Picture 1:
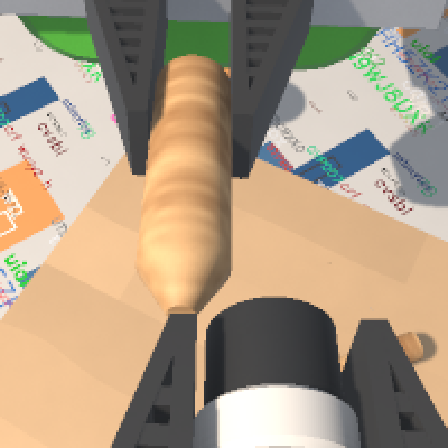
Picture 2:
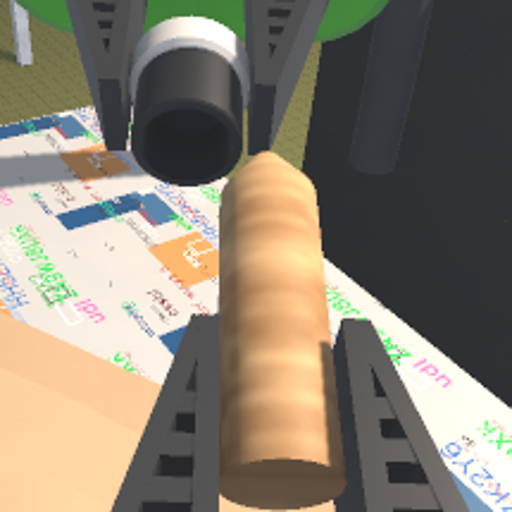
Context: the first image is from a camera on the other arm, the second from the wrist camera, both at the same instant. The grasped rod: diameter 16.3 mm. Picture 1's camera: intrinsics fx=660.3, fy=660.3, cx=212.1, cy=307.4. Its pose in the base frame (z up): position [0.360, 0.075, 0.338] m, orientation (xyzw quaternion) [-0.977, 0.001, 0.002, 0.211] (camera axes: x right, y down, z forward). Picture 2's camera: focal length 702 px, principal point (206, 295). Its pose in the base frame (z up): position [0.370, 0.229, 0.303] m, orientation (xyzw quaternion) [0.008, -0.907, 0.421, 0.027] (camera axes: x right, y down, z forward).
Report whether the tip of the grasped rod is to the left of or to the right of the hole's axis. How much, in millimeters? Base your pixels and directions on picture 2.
14.3 mm right

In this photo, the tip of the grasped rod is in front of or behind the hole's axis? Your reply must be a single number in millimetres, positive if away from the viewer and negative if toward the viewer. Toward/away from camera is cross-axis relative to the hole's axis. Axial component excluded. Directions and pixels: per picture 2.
+0.6
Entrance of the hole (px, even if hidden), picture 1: (270, 334)
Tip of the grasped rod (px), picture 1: (181, 314)
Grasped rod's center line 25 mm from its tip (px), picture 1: (187, 204)
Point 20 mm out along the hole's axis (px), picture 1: (266, 240)
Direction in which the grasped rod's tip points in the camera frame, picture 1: [-0.02, 0.80, -0.60]
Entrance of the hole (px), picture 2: (186, 146)
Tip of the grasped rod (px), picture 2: (266, 161)
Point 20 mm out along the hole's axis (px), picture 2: (181, 228)
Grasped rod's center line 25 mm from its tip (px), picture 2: (270, 270)
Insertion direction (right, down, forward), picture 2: [0.02, -0.79, 0.61]
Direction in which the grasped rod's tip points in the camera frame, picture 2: [0.02, -0.79, 0.61]
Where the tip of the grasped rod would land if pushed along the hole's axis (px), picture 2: (265, 149)
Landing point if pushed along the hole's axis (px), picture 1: (180, 331)
